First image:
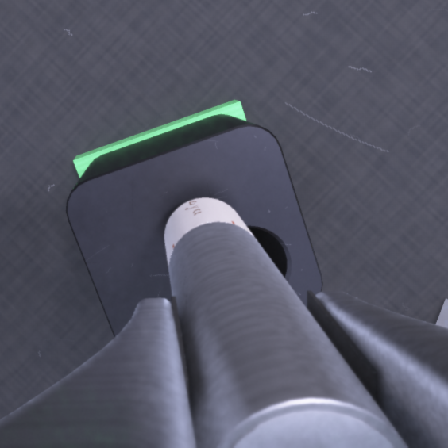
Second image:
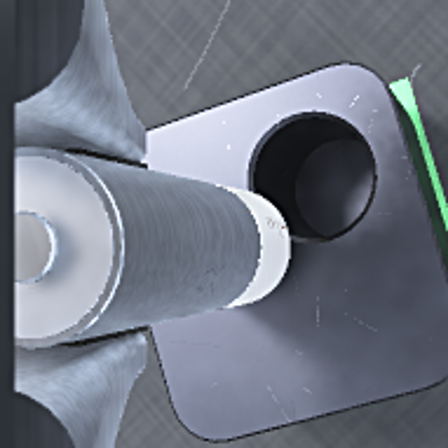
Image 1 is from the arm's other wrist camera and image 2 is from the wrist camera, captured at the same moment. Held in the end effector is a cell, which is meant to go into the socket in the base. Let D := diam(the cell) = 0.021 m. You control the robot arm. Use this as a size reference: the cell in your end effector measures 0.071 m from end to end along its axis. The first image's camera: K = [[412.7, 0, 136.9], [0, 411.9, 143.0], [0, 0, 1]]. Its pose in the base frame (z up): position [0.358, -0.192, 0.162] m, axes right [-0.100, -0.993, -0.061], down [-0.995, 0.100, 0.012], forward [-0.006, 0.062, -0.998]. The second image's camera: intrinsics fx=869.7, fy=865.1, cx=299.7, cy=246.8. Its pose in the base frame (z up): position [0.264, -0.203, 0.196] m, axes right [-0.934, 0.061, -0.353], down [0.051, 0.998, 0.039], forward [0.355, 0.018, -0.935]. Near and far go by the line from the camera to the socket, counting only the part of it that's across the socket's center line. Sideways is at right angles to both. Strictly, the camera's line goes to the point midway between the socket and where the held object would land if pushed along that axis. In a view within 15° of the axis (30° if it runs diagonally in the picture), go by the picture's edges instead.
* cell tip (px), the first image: (204, 236)
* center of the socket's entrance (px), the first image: (247, 267)
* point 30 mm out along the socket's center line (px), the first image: (283, 329)
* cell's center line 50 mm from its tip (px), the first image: (254, 362)
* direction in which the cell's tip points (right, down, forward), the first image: [0.02, -0.14, 0.99]
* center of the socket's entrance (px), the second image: (311, 177)
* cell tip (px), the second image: (234, 247)
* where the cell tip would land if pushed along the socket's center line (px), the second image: (245, 247)
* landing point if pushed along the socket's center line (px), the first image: (200, 226)
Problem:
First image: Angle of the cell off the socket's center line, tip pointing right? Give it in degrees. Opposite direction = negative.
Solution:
0
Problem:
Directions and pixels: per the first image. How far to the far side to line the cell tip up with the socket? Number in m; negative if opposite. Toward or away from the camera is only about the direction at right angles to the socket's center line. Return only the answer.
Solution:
0.0168
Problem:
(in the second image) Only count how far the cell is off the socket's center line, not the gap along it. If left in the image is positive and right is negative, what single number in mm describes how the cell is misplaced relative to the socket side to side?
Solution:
+12.6 mm
